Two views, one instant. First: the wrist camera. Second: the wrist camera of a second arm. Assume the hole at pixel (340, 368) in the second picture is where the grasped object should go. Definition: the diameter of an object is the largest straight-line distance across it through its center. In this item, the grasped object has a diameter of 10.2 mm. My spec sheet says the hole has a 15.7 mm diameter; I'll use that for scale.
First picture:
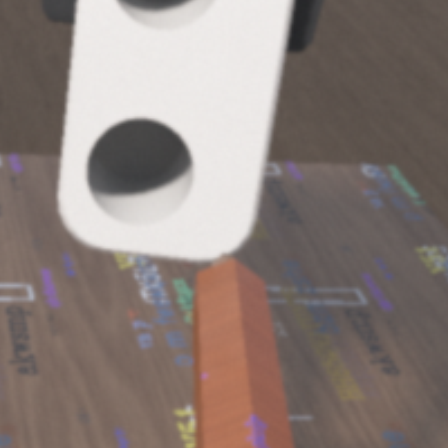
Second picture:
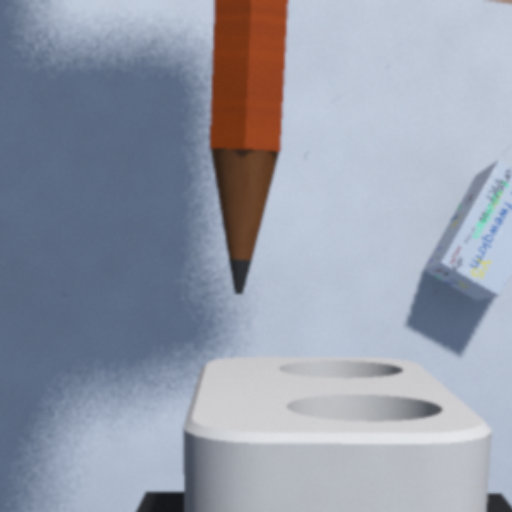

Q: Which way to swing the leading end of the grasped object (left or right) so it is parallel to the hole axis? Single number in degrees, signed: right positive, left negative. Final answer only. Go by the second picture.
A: 2.4
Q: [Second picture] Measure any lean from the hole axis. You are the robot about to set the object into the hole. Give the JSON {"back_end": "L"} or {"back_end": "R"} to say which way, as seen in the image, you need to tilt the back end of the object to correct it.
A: {"back_end": "L"}
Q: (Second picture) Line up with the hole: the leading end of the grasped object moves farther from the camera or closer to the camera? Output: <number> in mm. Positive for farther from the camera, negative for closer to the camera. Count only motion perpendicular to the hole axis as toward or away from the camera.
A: -7.6
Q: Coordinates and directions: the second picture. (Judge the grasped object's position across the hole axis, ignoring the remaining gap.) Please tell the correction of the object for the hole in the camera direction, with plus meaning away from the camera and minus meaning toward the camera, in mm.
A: -7.6 mm
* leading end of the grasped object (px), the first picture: [224, 255]
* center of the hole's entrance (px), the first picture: [140, 172]
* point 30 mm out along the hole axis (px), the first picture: [143, 233]
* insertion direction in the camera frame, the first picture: [-0.01, -0.47, 0.88]
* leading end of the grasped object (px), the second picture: [238, 293]
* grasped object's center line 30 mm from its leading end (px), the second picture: [249, 49]
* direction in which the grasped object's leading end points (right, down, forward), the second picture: [-0.04, 0.96, 0.28]
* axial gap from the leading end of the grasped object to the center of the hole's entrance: 8.8 mm
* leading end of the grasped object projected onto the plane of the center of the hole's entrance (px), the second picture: [238, 360]
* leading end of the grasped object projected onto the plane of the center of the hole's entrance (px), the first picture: [220, 237]
